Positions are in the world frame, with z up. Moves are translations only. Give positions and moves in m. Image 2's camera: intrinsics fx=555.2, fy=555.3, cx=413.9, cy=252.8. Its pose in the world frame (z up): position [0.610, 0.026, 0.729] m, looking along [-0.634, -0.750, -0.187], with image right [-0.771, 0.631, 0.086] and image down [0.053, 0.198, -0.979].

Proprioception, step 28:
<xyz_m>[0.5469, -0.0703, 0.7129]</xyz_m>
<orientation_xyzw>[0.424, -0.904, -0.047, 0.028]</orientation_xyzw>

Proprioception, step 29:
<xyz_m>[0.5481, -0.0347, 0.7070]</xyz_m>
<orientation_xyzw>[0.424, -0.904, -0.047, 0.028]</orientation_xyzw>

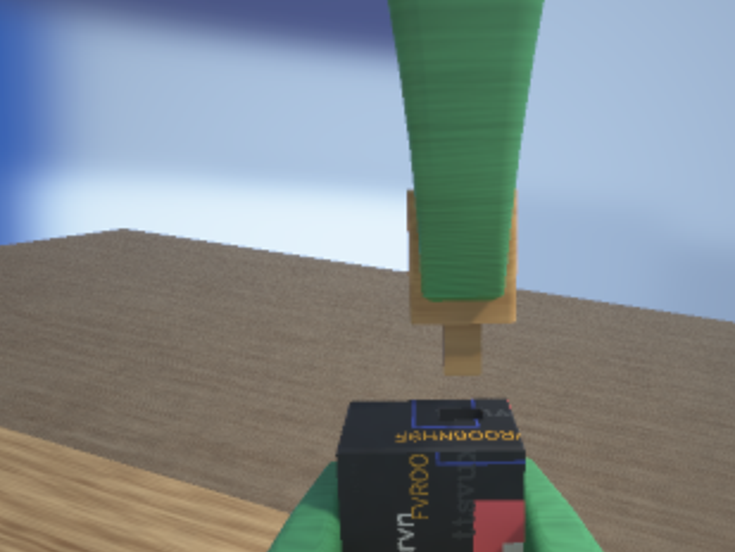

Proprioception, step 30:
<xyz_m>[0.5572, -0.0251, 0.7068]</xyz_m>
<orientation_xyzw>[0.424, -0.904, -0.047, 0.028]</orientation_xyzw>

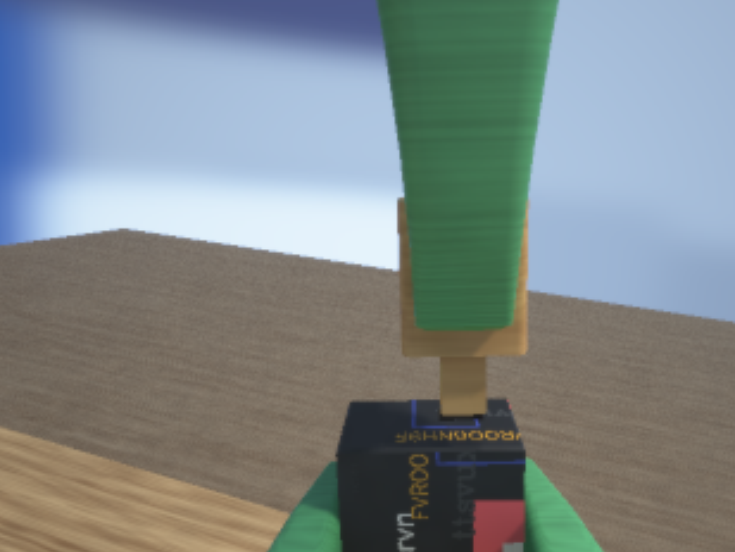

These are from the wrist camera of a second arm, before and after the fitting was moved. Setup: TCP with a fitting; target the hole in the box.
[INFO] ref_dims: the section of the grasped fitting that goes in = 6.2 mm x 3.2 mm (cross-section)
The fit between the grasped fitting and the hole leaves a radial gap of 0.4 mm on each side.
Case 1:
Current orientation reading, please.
[0.424, -0.904, -0.047, 0.028]

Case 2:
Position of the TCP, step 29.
[0.5481, -0.0347, 0.7070]

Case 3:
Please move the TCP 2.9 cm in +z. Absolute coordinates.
[0.5572, -0.0251, 0.7358]
